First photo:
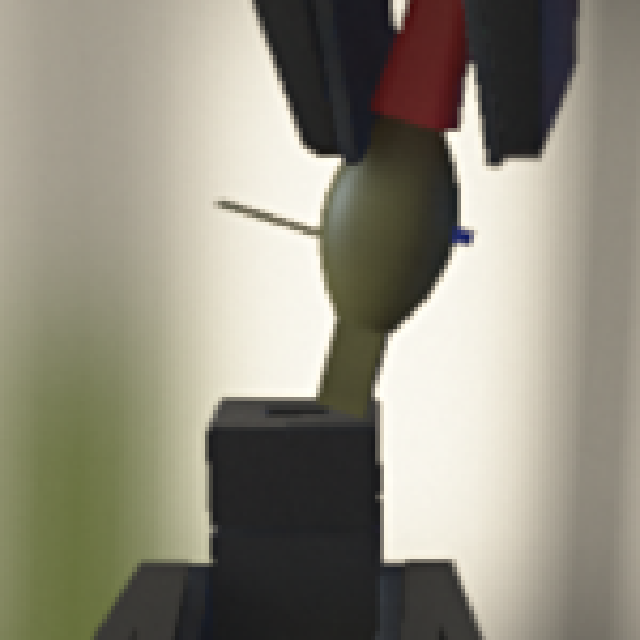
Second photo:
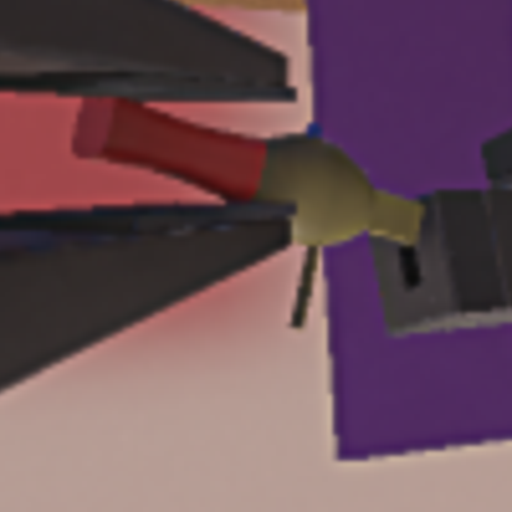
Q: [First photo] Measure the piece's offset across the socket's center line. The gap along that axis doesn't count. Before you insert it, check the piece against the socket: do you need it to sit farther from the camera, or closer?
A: Farther
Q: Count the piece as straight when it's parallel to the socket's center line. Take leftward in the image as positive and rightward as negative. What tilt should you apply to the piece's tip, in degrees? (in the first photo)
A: -15°
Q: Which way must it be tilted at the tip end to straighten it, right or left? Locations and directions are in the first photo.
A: right
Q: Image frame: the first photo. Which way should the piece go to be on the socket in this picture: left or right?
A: left
